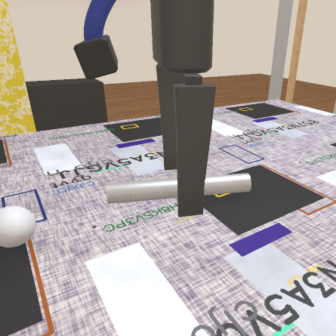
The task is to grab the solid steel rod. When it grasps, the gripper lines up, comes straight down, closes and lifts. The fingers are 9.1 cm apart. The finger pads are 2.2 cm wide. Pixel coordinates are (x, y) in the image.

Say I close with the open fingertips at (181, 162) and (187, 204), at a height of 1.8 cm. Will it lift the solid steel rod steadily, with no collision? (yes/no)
no
